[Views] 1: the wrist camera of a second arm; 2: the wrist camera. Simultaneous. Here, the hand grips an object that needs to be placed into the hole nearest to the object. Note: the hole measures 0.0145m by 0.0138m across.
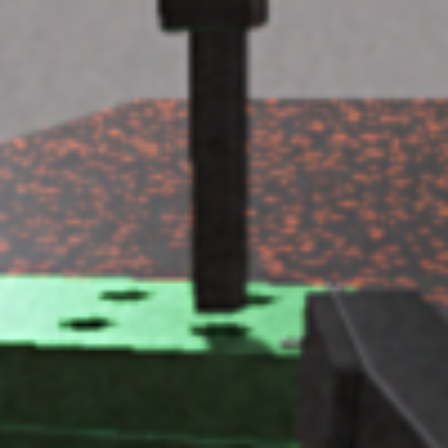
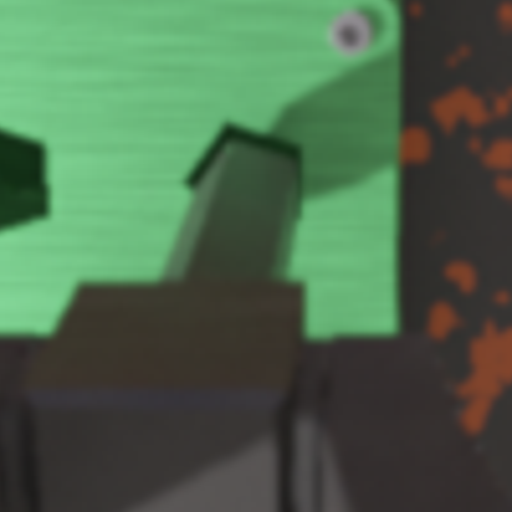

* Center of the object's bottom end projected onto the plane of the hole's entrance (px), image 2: [253, 182]
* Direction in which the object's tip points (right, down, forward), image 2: [-0.02, -0.39, 0.92]
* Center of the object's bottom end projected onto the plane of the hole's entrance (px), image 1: [218, 330]
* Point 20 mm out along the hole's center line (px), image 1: [218, 234]
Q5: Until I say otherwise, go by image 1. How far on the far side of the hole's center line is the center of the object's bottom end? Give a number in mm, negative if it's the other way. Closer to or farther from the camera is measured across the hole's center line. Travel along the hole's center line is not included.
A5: -0.7
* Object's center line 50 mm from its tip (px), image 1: [215, 65]
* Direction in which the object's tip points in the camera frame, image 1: [0.03, 0.97, 0.25]
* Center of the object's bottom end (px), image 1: [218, 310]
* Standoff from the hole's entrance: 4.2 mm
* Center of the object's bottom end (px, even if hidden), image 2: [251, 192]
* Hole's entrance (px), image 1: [219, 329]
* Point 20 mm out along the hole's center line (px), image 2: [233, 233]
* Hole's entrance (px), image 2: [248, 182]
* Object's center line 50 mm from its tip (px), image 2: [206, 349]
